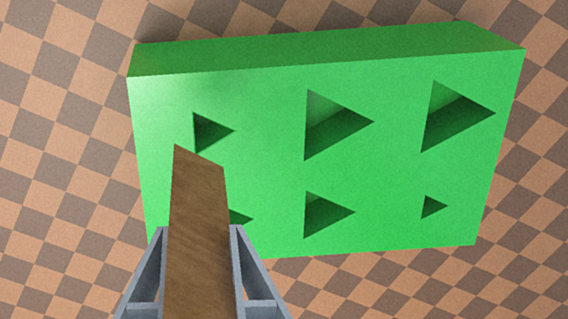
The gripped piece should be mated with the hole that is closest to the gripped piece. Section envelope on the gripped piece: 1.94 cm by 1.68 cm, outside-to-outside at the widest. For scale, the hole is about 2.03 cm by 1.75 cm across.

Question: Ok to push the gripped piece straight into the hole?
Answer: Not yet. Turn the gripped piece 2° counterclockwise, as seen from its rear end. Shift the gripped piece 7.5 mm right and 8.7 mm away from the camera. Then push it straight in.
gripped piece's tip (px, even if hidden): [191, 166]
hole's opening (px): [207, 133]
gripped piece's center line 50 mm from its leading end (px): [191, 256]
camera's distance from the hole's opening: 22.2 cm
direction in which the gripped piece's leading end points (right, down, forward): [0.00, -0.49, 0.87]
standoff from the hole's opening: 43.8 mm
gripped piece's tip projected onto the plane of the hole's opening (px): [188, 116]
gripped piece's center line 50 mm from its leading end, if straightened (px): [196, 257]
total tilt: 2°
